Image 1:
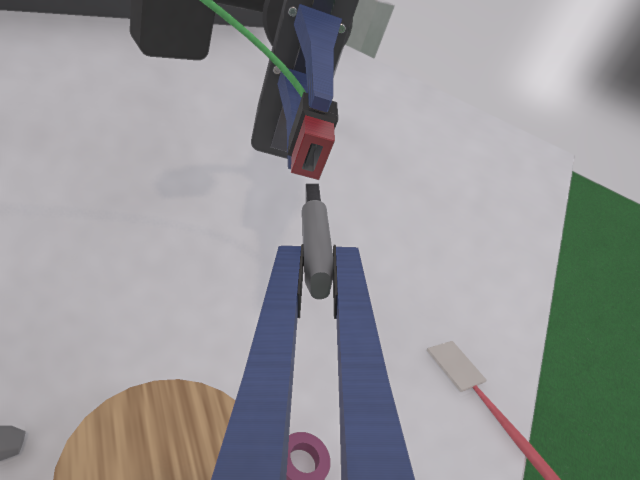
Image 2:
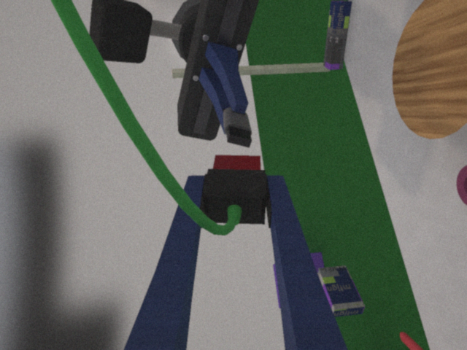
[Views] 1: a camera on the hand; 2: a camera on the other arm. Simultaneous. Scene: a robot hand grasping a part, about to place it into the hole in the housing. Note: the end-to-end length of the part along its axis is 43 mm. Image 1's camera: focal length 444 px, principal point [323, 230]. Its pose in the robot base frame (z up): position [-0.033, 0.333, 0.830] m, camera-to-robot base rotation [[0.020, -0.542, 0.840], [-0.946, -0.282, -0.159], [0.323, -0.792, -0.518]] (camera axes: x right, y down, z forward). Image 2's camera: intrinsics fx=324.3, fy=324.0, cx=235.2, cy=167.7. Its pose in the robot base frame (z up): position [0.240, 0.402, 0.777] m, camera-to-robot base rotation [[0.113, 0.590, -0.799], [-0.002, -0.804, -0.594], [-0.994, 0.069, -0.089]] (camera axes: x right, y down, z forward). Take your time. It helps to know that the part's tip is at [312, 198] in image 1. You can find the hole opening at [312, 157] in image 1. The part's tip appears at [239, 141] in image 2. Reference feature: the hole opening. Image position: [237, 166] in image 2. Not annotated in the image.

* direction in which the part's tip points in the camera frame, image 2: [0.06, 0.50, -0.87]
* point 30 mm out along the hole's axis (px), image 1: [312, 207]
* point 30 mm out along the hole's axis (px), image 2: [239, 136]
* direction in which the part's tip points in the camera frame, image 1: [-0.07, -0.61, 0.79]

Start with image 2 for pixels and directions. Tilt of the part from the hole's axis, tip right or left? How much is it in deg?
6° right

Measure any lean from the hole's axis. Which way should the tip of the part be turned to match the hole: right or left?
Left
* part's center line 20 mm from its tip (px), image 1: [315, 234]
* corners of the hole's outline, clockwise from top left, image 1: [311, 142], [323, 146], [313, 172], [301, 168]
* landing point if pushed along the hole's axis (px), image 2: [237, 166]
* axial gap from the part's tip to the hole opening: 25 mm

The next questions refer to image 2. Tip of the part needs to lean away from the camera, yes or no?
Yes

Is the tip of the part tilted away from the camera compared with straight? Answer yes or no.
no
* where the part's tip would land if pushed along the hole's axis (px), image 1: [312, 157]

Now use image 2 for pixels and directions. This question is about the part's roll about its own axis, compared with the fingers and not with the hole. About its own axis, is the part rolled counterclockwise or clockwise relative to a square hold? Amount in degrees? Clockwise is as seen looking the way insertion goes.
0°

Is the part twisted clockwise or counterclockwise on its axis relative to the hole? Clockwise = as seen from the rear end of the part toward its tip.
counterclockwise

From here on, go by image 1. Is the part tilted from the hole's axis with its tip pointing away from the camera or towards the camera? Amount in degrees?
5° away

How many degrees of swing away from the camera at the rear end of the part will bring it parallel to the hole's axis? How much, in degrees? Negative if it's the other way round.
5

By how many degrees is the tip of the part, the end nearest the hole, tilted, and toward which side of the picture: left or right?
3° to the left

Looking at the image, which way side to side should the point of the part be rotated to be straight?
Right
